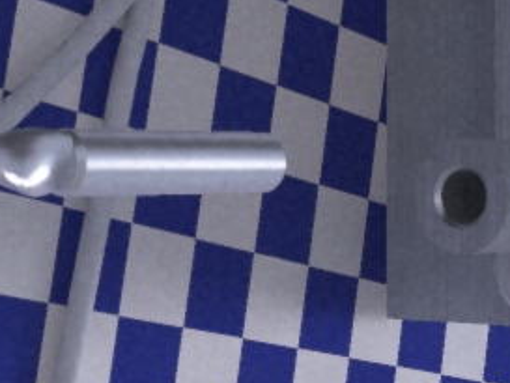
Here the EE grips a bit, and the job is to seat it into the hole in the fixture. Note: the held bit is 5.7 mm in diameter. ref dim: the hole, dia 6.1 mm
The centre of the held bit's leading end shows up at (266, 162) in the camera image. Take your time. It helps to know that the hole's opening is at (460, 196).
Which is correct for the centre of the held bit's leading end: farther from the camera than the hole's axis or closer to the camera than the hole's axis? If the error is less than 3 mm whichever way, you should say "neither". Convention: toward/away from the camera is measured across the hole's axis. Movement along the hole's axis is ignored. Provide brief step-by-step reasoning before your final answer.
Leading end at (266, 162), hole at (460, 196)
Gap along the axis ≈ 31.4 mm
Pushed straight in, it lands at (456, 162)
Its miss has a component of 3.5 px farther from the camera
Scale that way ≈ 7.45 px/mm
Offset = 3.5 / 7.45 = 0.5 mm
Answer: neither
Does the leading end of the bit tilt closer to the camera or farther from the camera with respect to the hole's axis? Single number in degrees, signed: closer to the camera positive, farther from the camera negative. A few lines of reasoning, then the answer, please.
Leading end at (266, 162)
30 mm back along its center line: (23, 162)
If it were straight, that would be at (23, 162)
The difference has a component of 0.0 px closer to the camera
At about 8.39 px/mm, that's 0.0 / 8.39 = 0.0 mm
Its rear end leans asin(0.0 / 30) = 0° that way
Answer: 0
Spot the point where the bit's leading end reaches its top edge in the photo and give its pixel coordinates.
(266, 138)
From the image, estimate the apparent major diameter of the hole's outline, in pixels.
55 px
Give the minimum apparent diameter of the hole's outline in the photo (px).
45 px
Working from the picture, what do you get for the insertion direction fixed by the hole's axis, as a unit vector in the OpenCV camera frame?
[0.55, 0.00, 0.83]
